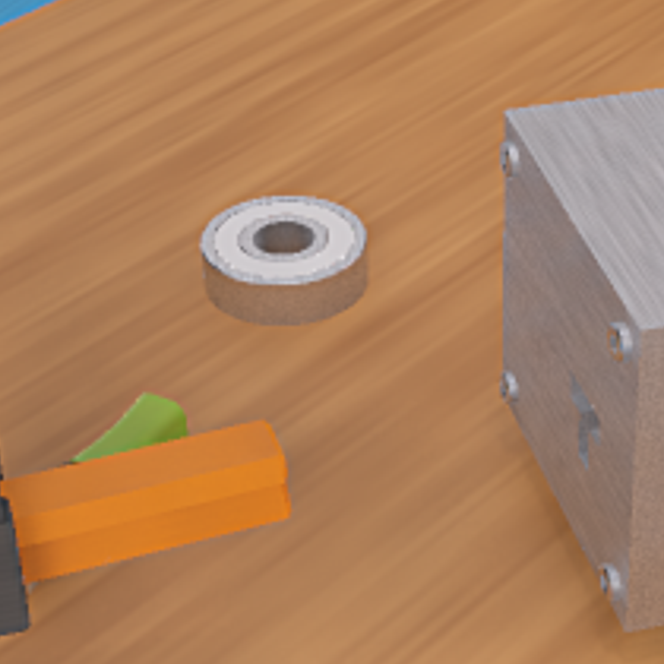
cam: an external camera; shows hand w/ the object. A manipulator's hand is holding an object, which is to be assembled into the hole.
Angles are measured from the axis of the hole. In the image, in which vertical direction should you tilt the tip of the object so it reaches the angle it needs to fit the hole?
Down
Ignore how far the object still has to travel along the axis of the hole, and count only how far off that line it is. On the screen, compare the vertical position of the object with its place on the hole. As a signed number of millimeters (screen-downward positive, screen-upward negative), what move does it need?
+1.6 mm
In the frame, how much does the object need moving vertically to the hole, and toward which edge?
1.6 mm, toward the bottom edge
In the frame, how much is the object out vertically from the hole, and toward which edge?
1.6 mm, toward the top edge
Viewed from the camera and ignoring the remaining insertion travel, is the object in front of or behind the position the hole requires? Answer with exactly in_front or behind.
in_front
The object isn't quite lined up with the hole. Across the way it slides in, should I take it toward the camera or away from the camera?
away
